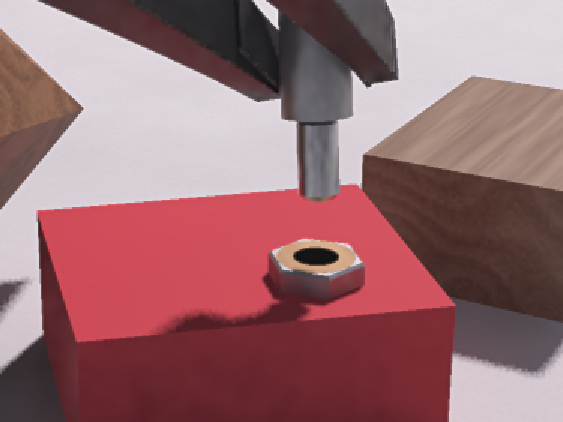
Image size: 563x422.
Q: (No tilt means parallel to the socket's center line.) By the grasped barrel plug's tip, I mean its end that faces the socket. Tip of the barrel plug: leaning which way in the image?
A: Right
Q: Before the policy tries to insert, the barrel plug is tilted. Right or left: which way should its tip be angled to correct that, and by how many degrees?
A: Left, 3 degrees
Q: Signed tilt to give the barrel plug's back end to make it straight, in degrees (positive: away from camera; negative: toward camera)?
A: -11°
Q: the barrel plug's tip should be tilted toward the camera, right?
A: no
